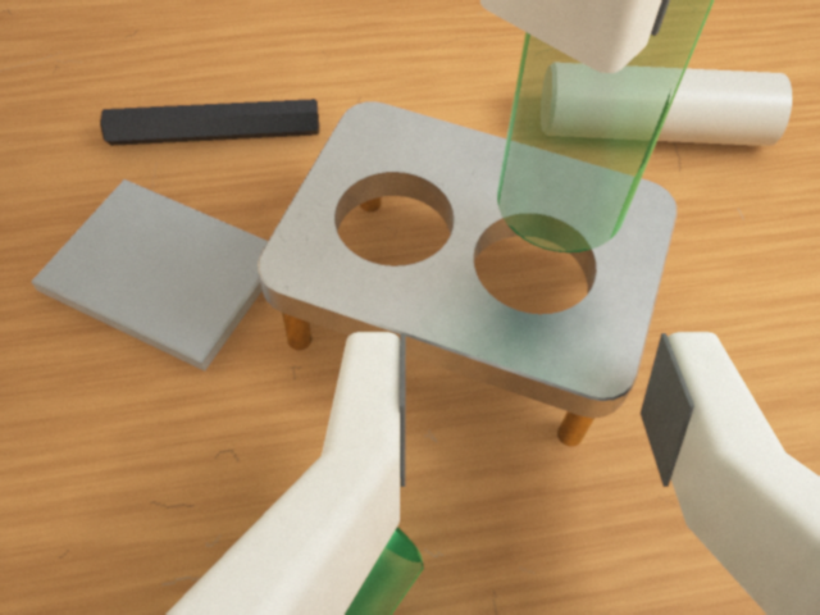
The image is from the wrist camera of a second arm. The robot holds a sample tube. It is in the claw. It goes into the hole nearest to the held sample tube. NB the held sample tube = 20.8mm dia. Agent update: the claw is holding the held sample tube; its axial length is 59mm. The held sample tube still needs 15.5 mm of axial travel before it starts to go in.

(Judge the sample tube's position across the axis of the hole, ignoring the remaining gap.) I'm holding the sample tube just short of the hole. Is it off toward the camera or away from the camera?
It's off away from the camera.

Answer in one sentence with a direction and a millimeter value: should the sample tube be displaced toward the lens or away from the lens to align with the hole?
It should be displaced 0.9 mm toward the lens.

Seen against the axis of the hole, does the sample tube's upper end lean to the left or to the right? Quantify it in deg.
1 deg left

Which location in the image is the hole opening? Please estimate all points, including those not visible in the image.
(535, 261)

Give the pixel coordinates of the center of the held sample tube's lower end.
(560, 204)

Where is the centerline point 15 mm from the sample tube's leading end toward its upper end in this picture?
(579, 138)

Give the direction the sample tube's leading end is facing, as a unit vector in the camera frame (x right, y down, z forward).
[-0.02, 0.52, 0.86]

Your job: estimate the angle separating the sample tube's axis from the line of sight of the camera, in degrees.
41

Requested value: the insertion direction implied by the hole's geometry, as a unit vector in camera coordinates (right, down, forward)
[-0.03, 0.52, 0.85]

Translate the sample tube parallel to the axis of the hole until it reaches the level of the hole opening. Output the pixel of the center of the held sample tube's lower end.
(543, 259)

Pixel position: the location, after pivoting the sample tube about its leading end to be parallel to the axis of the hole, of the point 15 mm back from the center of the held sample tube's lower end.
(580, 138)

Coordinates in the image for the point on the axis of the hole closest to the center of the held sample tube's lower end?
(551, 206)
